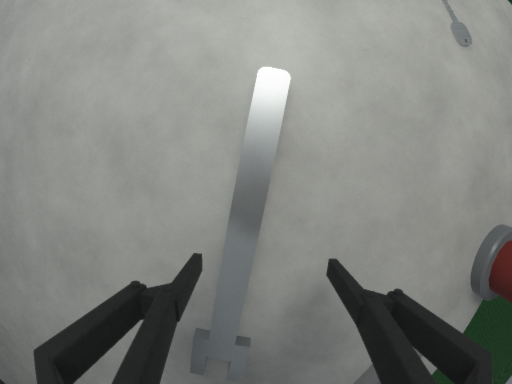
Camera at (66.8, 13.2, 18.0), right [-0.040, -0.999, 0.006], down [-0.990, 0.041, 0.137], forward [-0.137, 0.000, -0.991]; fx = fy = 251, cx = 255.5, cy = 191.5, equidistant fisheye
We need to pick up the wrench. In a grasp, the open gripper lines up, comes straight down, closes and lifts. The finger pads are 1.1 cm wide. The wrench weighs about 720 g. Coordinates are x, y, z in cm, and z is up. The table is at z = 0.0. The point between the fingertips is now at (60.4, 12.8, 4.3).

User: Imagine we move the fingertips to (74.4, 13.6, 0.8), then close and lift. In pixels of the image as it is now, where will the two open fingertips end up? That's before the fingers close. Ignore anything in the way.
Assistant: (192, 53) and (297, 57)

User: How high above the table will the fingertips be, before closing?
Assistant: 0.8 cm

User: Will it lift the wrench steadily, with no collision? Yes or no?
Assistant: No
